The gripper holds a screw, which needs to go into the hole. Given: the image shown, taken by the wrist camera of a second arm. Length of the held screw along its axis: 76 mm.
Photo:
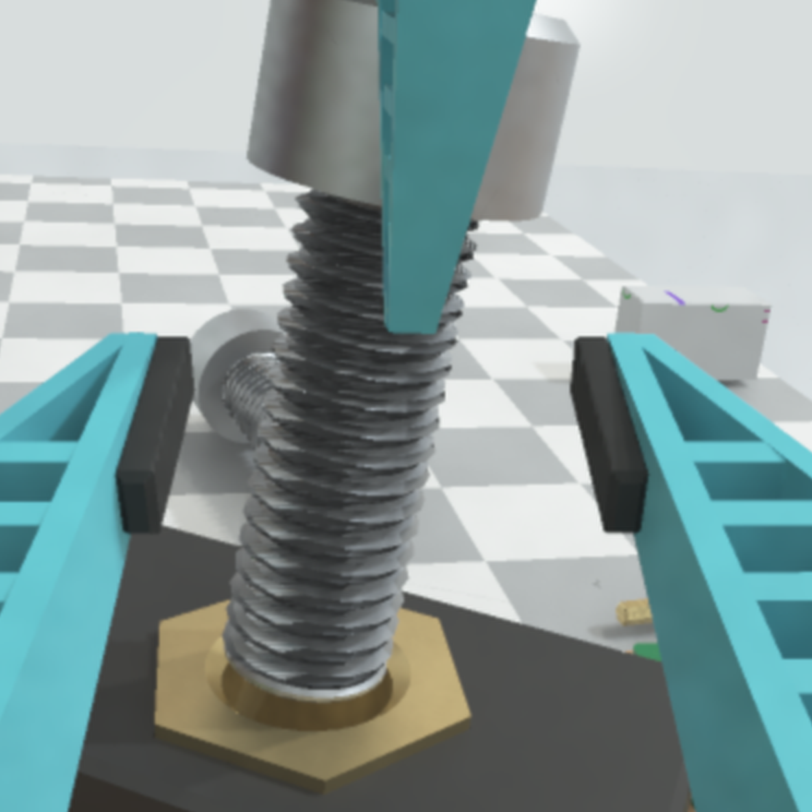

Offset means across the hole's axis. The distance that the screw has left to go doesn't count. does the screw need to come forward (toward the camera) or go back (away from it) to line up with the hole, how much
back, 2.2 mm

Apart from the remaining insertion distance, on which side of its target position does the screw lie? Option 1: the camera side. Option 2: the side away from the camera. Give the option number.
1

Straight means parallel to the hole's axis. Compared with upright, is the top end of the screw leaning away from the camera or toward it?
away

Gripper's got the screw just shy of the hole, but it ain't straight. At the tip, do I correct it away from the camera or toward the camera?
Away

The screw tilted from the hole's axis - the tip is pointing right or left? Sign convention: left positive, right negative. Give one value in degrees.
6

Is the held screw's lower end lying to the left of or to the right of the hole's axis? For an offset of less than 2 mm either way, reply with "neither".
neither
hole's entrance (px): (308,666)
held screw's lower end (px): (304,657)
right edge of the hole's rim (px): (394,671)
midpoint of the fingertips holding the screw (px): (384,269)
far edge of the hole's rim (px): (311,620)
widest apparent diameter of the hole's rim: 172 px
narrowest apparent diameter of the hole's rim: 99 px
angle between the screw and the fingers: 7 degrees
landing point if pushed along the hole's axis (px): (303,677)
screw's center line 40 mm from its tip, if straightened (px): (326,334)
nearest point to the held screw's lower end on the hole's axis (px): (310,647)
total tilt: 7 degrees
